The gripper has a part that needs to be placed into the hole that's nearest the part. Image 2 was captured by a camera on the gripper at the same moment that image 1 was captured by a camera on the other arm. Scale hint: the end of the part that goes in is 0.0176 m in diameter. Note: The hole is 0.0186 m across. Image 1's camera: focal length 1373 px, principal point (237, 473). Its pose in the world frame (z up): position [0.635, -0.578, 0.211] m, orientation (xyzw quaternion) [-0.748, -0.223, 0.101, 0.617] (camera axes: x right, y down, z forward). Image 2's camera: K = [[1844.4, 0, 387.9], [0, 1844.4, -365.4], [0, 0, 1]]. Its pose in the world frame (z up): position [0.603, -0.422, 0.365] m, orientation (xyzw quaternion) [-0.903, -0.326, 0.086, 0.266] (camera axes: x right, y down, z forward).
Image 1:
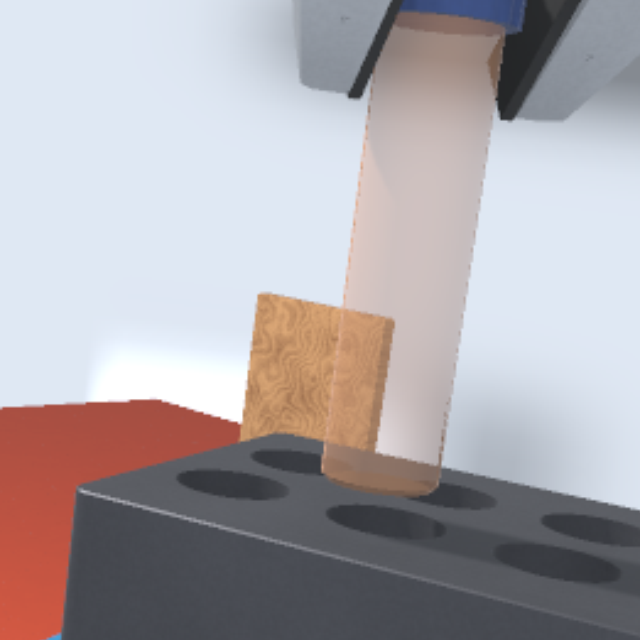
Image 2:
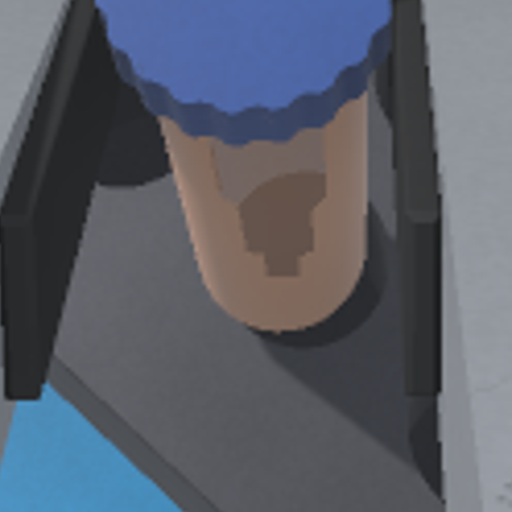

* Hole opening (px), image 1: (386, 521)
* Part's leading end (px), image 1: (378, 483)
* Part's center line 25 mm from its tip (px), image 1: (401, 316)
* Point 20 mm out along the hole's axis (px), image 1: (406, 391)
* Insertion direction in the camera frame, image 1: [-0.12, 0.97, 0.22]
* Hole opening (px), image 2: (304, 257)
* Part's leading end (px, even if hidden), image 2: (282, 246)
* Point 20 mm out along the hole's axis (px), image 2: (300, 206)
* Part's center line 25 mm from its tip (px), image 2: (272, 172)
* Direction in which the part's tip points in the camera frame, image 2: [-0.01, 0.55, 0.83]
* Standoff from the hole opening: 5.8 mm
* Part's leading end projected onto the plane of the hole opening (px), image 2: (283, 260)
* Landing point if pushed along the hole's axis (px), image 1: (372, 520)
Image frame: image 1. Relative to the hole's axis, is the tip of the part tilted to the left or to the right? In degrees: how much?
0.7° right
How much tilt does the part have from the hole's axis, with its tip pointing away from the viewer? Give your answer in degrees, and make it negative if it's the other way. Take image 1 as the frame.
-1.0
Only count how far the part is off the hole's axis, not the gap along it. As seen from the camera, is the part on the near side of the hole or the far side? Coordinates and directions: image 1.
near
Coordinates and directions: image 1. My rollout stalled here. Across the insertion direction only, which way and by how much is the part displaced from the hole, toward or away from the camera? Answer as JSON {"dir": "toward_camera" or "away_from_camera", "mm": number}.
{"dir": "toward_camera", "mm": 1.0}
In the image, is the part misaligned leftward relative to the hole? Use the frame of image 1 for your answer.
Yes
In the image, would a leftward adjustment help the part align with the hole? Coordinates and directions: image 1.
No
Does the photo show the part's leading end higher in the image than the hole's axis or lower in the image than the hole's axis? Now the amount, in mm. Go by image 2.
0.3 mm lower
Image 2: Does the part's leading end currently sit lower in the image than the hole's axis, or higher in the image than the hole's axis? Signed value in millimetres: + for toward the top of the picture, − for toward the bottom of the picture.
-0.3
